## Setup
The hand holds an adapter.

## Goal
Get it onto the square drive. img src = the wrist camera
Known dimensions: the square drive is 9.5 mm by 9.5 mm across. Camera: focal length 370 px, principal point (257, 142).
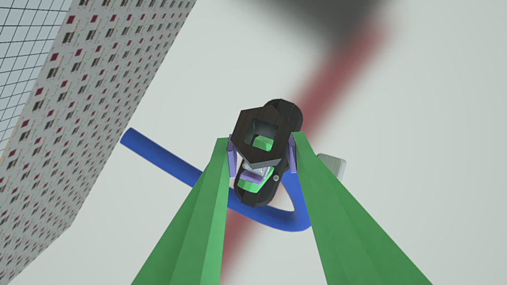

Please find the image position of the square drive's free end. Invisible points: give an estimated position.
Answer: (256, 158)
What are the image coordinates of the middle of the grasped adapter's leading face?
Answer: (260, 146)
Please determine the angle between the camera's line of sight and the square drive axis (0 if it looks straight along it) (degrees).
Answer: 6
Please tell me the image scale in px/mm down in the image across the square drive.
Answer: 2.2
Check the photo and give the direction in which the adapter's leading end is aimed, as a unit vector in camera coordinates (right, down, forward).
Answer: [0.00, 0.12, 0.99]
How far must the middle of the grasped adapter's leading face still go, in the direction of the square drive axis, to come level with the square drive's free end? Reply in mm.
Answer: Unclear when looking along the axis: probably 0 to 5 mm. A look from the side would help.
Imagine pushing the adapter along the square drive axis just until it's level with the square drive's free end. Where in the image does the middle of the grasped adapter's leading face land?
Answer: (260, 146)
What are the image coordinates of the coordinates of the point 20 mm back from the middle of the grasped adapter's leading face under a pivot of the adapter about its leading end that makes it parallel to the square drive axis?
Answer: (260, 140)
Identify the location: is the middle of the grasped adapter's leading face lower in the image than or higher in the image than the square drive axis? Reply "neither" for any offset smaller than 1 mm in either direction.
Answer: Higher
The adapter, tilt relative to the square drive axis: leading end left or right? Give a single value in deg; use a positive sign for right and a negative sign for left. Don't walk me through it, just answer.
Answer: -1
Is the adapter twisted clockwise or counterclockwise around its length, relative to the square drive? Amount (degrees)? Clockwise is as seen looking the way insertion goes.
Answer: 2° counterclockwise
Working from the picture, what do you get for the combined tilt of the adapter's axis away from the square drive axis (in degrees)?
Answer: 1
